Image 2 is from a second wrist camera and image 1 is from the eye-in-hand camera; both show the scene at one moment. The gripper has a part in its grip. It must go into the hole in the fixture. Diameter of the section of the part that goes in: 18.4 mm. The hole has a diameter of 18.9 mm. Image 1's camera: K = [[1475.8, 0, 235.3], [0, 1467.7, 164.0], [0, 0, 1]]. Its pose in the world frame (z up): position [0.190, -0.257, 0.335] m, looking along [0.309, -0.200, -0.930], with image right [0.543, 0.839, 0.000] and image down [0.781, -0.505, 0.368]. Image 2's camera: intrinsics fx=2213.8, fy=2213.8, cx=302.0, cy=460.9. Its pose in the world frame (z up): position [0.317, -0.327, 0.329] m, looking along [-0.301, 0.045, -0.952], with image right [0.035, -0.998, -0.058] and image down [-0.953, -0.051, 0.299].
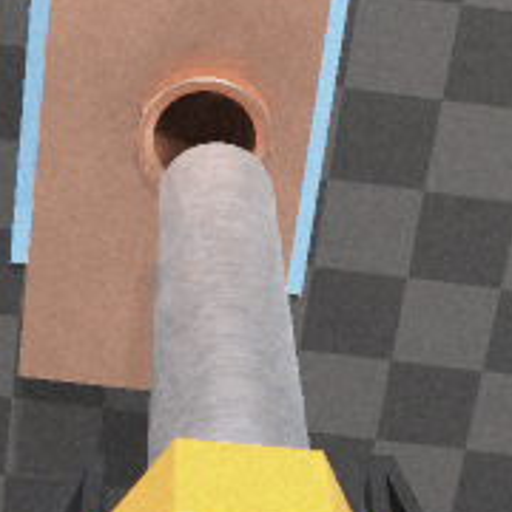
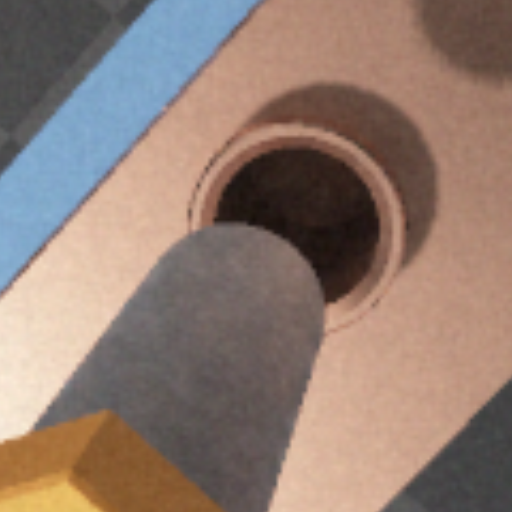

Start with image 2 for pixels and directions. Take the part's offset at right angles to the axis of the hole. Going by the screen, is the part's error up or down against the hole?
The error is down on the screen.
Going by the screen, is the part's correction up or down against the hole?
The correction is up on the screen.
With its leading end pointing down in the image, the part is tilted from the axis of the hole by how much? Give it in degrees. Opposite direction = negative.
1
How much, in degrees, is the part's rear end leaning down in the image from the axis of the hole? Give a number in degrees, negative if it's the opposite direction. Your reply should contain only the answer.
-1
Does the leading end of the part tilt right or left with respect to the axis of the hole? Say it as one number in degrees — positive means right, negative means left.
1
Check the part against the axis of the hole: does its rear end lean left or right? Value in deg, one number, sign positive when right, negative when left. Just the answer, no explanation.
-1
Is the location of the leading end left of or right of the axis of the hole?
left
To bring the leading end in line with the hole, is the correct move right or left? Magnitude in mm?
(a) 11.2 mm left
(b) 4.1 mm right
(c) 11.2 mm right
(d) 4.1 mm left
b
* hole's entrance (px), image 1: [204, 142]
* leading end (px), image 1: [216, 196]
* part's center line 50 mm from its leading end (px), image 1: [223, 349]
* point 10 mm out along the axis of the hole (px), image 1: [203, 162]
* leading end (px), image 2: [232, 315]
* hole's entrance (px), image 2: [295, 232]
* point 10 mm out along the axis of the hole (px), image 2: [290, 251]
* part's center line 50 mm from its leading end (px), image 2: [162, 452]
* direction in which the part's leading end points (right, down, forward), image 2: [0.08, -0.27, 0.96]
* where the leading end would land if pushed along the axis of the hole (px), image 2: [259, 244]
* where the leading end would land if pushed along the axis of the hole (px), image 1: [218, 124]
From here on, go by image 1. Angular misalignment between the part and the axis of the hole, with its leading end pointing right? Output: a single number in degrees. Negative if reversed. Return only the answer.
-2
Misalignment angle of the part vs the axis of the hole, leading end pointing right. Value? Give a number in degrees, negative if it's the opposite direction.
-2
